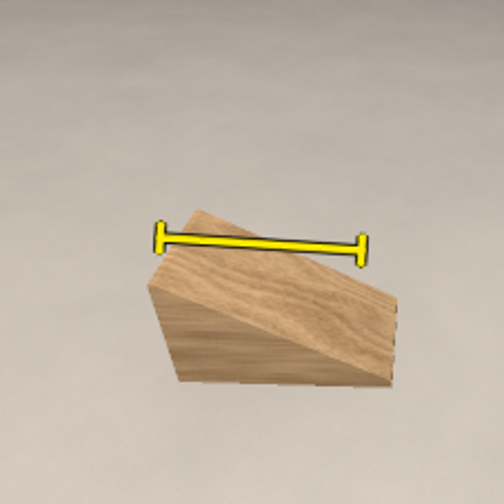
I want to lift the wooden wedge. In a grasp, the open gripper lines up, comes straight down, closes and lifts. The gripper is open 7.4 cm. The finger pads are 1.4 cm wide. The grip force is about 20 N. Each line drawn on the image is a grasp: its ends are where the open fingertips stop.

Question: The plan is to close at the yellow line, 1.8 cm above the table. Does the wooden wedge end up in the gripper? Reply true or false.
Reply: false
